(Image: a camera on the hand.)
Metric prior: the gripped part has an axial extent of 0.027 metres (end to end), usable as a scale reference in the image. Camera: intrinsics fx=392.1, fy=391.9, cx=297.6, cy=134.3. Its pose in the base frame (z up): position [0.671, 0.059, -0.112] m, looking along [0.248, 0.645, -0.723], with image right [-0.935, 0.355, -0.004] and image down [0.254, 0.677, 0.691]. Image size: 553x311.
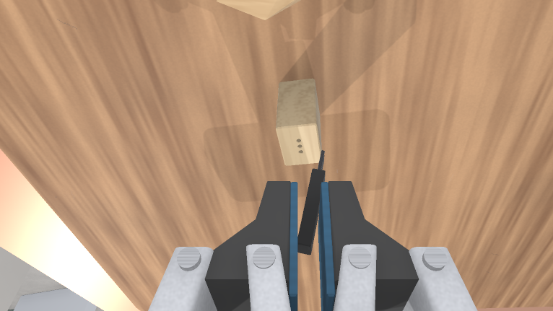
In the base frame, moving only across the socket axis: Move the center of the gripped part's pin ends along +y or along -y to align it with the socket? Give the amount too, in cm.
0.50 cm +y
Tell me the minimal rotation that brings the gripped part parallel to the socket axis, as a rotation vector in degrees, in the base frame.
[10, -17, 0]
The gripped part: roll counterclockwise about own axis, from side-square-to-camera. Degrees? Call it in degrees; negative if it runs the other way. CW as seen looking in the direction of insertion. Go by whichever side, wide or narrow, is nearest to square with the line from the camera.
+4
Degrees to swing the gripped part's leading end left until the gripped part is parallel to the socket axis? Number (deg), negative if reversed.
+12
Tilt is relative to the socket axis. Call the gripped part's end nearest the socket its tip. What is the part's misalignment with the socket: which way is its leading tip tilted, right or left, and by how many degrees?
Right, 12 degrees
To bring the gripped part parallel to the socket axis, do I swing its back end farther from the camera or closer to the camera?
closer
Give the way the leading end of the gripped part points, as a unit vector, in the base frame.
[-0.28, -0.18, -0.94]
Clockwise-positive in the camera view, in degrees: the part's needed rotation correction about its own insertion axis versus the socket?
-8°
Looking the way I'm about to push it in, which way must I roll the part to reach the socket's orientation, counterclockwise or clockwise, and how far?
Counterclockwise, 8°.
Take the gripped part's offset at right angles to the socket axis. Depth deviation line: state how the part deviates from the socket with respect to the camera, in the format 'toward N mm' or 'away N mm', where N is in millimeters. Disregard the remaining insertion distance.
toward 7.5 mm
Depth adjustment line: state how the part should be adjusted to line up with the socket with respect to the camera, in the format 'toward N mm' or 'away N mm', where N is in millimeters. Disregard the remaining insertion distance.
away 7.5 mm
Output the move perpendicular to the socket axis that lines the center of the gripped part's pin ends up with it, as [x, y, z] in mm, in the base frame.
[8.8, 5.0, 0.0]
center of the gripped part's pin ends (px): (322, 155)
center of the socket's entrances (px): (300, 146)
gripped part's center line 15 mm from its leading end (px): (312, 204)
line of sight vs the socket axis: 45°
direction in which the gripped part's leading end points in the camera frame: [0.21, -0.84, 0.50]
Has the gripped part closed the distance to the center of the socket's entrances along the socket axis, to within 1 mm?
no
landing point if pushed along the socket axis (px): (321, 128)
